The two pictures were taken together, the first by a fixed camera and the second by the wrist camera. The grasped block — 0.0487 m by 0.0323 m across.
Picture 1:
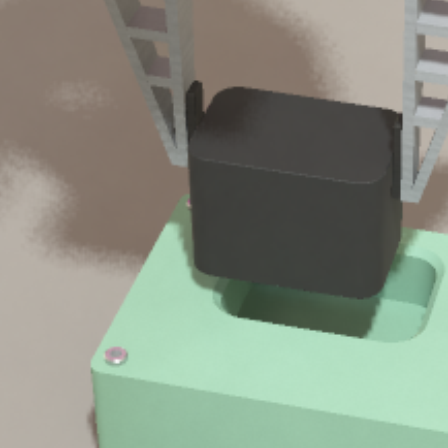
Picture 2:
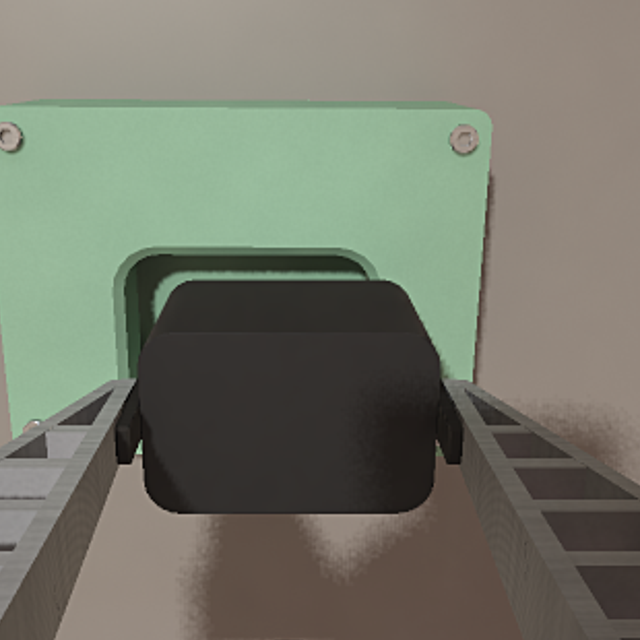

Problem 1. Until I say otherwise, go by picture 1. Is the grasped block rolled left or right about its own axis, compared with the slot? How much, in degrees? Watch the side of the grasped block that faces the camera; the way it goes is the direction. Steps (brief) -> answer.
Across its leading end, its midline runs from [206, 233] to [392, 262]
Matched to the slot, that would run from [207, 233] to [392, 263]
So it's rolled about 0°
So: 0°

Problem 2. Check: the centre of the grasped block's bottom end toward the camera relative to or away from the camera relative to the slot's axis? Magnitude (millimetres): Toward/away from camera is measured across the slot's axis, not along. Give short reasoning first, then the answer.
Picture 1: leading end at [299, 248], slot at [330, 281]
Picture 2: leading end at [288, 357], slot at [247, 339]
Let g be the gap along the axis, d the offset away from picture 1's camera, and s the offset to the right in picture 1
s ≈ -7.9 mm
In picture 1 it looks 8.4 mm out along the axis: 0.77 g + 0.64 d + 0.01 s = 8.4
In picture 2 it looks 2.4 mm out along the axis: 0.3 g + 0.87 d + 0.38 s = 2.4
Solving: g = 8.2 mm, d = 3.4 mm
So: Away, 3.4 mm

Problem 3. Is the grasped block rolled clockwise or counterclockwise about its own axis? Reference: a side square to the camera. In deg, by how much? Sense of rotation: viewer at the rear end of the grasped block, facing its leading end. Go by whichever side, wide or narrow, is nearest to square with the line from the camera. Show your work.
Across its leading end, its midline runs from [206, 233] to [392, 262]
Square to the camera, that would run from [202, 249] to [394, 246]
So it's rolled about 16° clockwise
So: Clockwise, 16°
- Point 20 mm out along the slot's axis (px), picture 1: [330, 219]
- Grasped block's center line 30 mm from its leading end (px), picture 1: [298, 153]
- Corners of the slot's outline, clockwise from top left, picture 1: [253, 224], [442, 255], [413, 341], [212, 307]
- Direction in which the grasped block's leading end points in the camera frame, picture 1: [-0.07, 0.80, 0.60]
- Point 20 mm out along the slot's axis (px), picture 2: [243, 370]
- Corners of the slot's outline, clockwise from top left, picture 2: [120, 256], [373, 257], [367, 417], [129, 416]
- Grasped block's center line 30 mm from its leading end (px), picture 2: [289, 413]
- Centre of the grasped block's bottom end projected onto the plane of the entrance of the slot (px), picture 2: [288, 345]
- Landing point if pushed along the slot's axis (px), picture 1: [299, 272]

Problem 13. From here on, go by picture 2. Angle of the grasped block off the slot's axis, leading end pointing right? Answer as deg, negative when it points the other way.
0
